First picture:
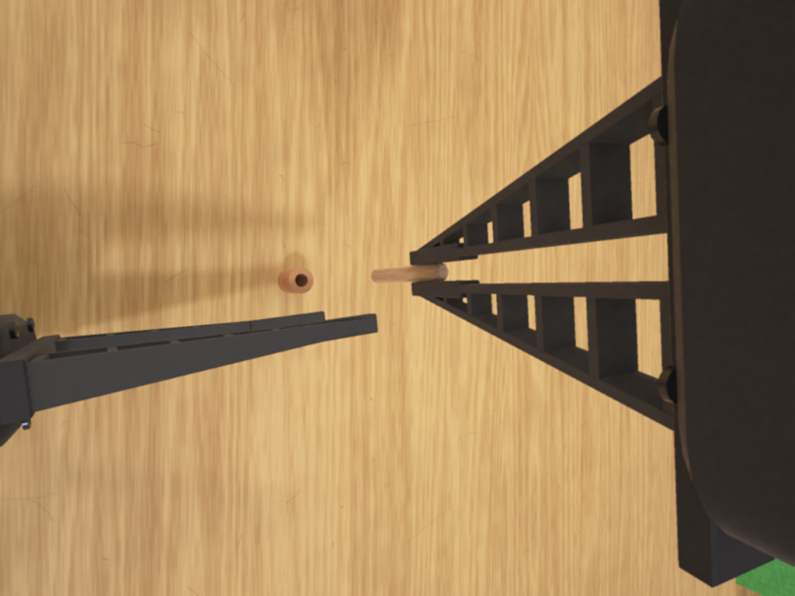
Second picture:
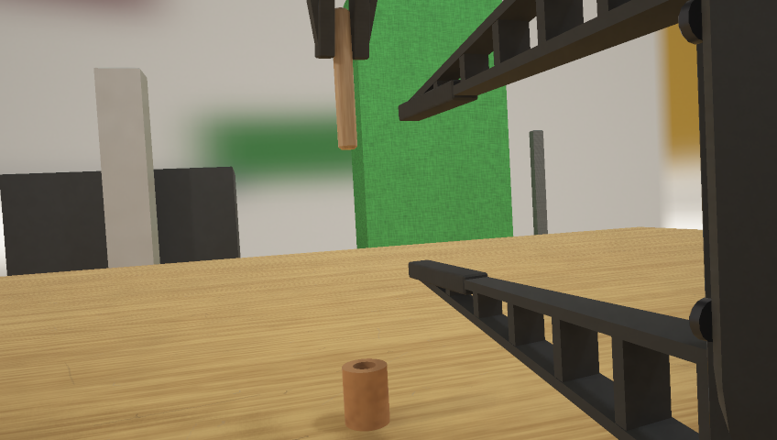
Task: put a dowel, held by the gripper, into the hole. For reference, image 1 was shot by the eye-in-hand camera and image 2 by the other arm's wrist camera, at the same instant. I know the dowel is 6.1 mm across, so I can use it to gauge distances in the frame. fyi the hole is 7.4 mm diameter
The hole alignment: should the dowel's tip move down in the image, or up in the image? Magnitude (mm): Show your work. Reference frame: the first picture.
Tip at (376, 276), hole at (301, 280)
Gap along the axis ≈ 68.2 mm
Pushed straight in, it lands at (311, 280)
Its miss has a component of 0.7 px down in the image
Scale that way ≈ 1.84 px/mm
Offset = 0.7 / 1.84 = 0.4 mm
Answer: 0.4 mm up
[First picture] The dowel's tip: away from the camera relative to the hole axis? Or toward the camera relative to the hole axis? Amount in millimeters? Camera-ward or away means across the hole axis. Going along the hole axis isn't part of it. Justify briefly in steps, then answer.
The first picture: tip at (376, 276), hole at (301, 280)
The second picture: tip at (348, 149), hole at (364, 365)
Let g be the gap along the axis, d the offset away from the first picture's camera, and s the offset downward in the first picture
s ≈ 0.4 mm
In the first picture it looks 30.8 mm out along the axis: 0.37 g + 0.93 d = 30.8
In the second picture it looks 66.9 mm out along the axis: 0.95 g + 0.29 d + 0.08 s = 66.9
Solving: g = 68.6 mm, d = 5.8 mm
Answer: 5.8 mm away
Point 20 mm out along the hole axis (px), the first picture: (316, 279)
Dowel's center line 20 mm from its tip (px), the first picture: (403, 274)
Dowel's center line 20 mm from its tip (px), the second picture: (344, 86)
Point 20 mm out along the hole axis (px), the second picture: (360, 302)
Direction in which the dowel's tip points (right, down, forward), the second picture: [0.05, 1.00, 0.03]
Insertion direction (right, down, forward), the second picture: [0.06, 1.00, 0.03]
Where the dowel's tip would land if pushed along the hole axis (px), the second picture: (360, 360)
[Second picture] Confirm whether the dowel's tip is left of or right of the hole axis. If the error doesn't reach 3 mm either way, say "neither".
neither
